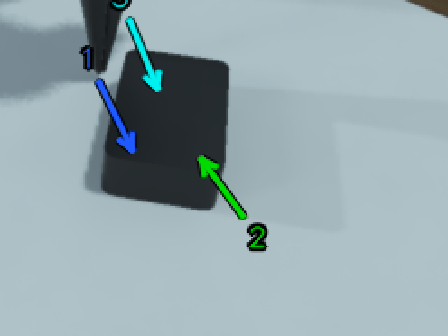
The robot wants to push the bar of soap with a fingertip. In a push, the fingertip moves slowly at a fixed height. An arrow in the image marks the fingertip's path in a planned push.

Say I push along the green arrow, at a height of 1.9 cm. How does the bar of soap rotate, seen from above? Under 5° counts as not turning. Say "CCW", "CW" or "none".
none
